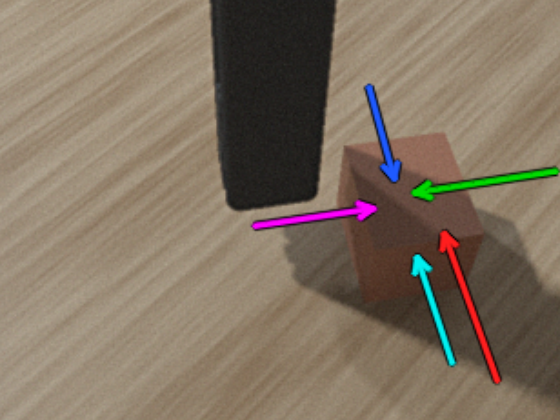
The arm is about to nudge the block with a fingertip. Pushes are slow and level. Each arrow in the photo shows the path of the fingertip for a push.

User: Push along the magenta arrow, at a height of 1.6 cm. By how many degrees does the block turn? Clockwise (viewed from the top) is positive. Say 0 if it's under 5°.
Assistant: 0
